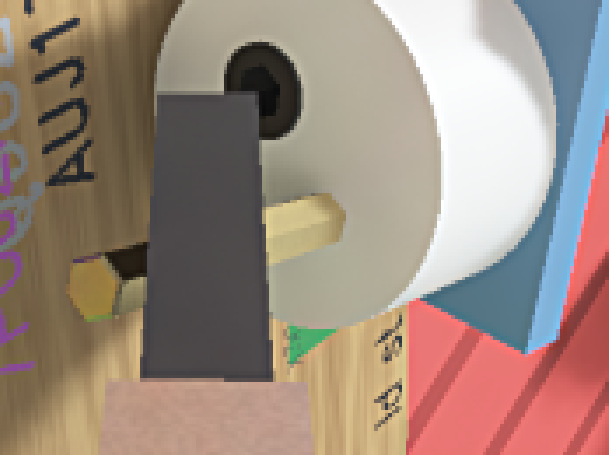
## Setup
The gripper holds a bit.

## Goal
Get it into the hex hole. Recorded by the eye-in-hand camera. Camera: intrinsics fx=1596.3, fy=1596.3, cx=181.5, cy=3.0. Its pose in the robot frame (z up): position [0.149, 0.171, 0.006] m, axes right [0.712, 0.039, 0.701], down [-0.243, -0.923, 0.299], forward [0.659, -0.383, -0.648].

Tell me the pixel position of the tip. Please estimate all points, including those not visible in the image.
(323, 218)

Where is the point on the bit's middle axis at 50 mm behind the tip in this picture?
(115, 281)

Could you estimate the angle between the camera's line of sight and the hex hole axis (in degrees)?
44°

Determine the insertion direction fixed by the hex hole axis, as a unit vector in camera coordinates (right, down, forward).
[0.70, -0.13, 0.70]

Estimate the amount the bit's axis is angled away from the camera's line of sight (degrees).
28°

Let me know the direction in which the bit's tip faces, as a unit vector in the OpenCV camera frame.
[0.52, -0.02, 0.85]

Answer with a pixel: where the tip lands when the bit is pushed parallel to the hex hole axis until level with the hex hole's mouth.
(354, 207)

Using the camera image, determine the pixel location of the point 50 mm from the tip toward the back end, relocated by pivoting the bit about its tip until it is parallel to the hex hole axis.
(35, 319)

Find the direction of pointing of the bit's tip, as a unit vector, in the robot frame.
[0.94, -0.29, -0.20]

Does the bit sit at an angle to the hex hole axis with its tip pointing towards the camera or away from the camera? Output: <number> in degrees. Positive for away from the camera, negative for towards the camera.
15

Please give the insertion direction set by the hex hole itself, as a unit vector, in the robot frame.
[0.99, -0.12, 0.00]

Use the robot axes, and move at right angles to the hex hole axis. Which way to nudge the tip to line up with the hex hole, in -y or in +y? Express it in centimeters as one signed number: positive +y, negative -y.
1.0

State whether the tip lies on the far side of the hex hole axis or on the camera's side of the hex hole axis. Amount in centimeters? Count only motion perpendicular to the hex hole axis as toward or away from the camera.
Camera's side, 1.1 cm

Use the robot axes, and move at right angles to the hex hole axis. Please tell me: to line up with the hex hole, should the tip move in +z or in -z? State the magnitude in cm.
-z, 2.0 cm
